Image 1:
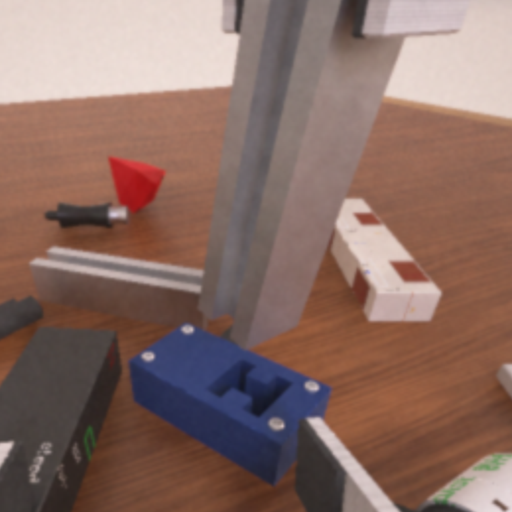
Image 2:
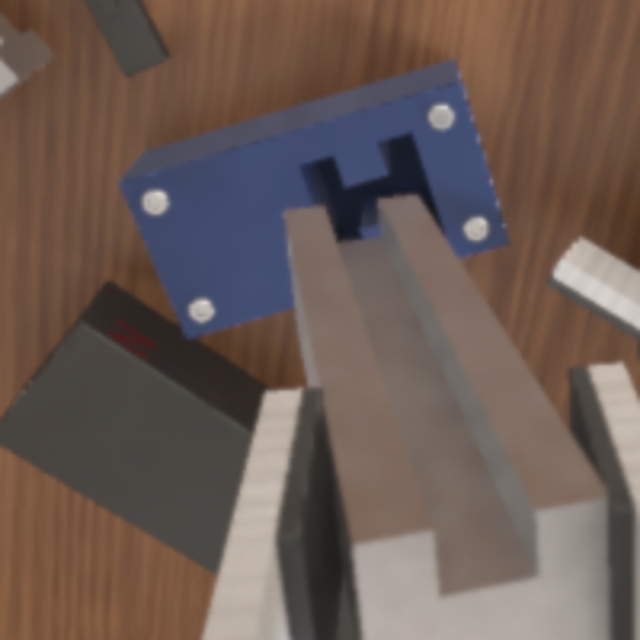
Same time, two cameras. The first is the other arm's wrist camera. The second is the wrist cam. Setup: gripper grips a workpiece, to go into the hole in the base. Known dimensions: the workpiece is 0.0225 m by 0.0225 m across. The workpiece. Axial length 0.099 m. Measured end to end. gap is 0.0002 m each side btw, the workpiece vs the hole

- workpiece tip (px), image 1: [247, 317]
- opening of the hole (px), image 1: [249, 386]
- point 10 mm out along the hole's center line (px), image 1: [251, 364]
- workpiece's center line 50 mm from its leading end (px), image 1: [291, 148]
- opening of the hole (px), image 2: [374, 202]
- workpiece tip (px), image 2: [357, 265]
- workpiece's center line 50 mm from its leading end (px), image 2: [404, 391]
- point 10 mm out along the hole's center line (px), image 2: [372, 219]
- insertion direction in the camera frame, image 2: [-0.09, -0.36, 0.93]
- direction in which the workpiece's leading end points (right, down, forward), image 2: [-0.25, -0.32, 0.91]
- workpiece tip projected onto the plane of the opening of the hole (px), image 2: [363, 212]
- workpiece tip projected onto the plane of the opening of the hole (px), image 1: [241, 384]

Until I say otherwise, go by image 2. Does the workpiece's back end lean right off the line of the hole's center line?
yes

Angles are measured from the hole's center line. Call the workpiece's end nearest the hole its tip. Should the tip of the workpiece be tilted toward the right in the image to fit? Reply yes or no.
yes

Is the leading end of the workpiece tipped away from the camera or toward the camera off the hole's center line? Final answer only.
away

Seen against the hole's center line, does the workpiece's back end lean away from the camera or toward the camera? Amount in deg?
toward, 3.2°

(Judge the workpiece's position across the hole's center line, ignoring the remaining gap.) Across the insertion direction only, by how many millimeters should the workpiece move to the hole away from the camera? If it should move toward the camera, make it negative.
-2.1 mm

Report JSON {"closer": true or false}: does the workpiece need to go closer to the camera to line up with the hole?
{"closer": true}

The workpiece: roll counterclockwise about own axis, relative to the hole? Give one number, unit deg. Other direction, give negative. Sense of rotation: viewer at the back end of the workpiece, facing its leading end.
-13.2

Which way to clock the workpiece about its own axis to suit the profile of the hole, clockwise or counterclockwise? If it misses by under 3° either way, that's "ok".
counterclockwise
